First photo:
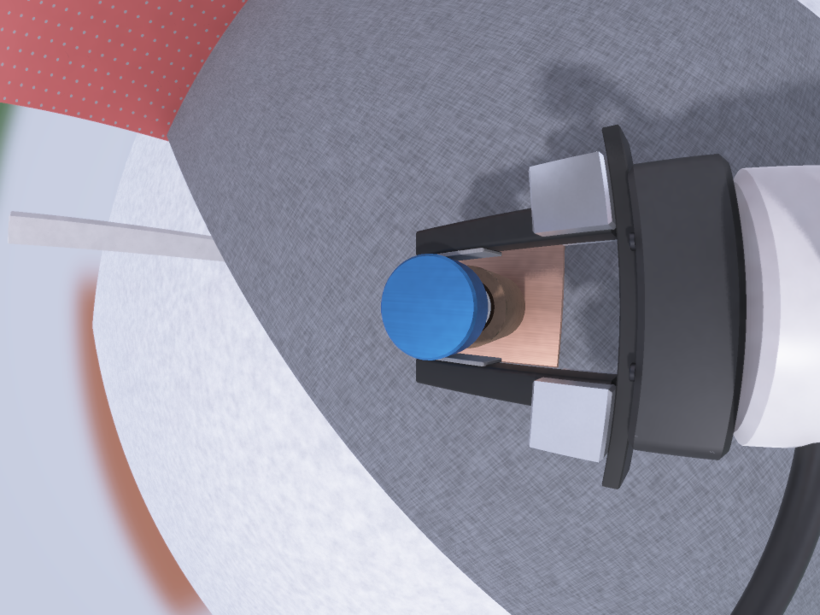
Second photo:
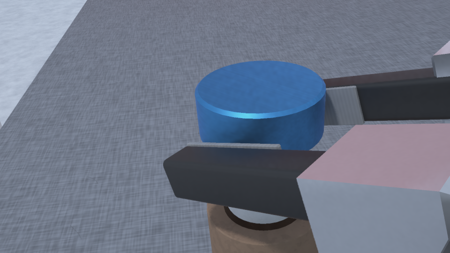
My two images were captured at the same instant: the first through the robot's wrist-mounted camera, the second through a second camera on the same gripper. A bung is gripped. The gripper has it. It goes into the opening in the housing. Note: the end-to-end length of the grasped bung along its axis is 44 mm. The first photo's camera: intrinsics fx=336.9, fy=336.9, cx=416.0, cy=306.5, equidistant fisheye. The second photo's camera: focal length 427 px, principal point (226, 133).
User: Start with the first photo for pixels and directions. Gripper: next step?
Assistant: It's lined up and straight, so push it straight in.
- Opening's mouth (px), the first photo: (466, 306)
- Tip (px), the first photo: (464, 306)
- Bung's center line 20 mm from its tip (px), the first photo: (449, 306)
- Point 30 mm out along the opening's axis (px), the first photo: (441, 306)
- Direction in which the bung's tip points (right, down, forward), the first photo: [0.46, 0.00, 0.89]
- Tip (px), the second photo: (263, 198)
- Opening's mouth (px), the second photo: (263, 202)
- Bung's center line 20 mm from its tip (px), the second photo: (261, 150)
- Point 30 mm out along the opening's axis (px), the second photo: (260, 129)
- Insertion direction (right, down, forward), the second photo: [0.07, 0.85, 0.51]
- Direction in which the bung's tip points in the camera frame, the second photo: [0.07, 0.85, 0.52]
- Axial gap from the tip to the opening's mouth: 1.9 mm
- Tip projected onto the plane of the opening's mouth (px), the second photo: (263, 202)
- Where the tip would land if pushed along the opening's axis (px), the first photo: (466, 306)
